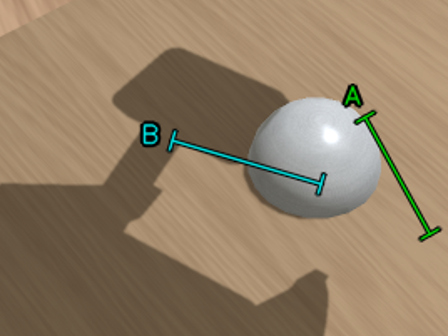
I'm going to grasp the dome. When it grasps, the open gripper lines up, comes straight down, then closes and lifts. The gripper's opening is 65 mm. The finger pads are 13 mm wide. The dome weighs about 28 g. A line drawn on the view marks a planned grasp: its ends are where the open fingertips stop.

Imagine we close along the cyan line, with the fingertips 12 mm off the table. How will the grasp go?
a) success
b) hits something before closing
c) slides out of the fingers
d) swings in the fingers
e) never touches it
b
